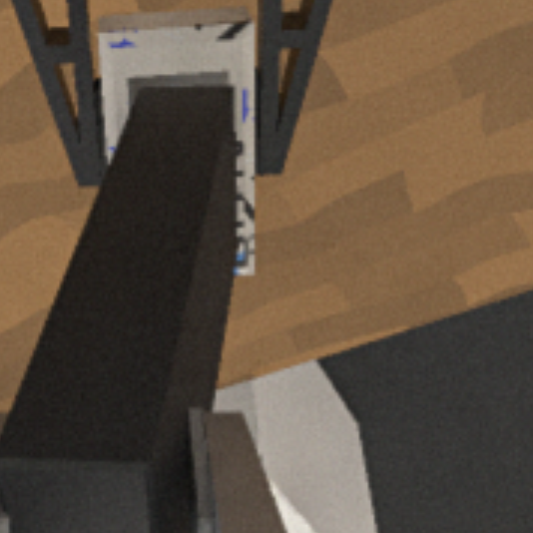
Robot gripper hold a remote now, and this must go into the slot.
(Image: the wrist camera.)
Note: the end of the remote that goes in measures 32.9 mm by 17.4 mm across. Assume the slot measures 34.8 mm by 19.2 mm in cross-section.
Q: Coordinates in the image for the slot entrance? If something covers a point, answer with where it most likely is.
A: [180, 164]

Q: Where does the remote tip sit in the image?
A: [191, 169]

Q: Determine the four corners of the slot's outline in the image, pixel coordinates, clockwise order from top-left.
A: [126, 77], [228, 70], [230, 245], [137, 250]

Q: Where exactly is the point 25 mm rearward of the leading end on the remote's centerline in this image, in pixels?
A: [175, 231]

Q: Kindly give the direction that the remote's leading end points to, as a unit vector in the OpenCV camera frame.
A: [0.16, -0.63, 0.76]

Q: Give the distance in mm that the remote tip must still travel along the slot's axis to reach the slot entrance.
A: 7 mm

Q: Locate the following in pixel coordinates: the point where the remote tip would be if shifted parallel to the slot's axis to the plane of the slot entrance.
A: [189, 158]

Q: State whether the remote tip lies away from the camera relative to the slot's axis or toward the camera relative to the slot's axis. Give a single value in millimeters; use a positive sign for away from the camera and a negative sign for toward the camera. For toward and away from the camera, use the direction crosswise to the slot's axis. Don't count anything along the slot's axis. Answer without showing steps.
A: -1

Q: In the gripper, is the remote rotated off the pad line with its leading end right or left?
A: Right

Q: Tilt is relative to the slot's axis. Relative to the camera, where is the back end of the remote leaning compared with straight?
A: Away from the camera

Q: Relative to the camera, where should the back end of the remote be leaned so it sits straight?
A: Toward the camera

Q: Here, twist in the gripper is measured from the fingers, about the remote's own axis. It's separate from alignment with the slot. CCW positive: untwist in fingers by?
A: -5.4°

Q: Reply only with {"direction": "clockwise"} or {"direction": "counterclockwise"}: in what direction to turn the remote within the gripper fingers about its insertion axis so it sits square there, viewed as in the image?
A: {"direction": "clockwise"}

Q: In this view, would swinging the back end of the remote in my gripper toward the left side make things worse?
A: Yes
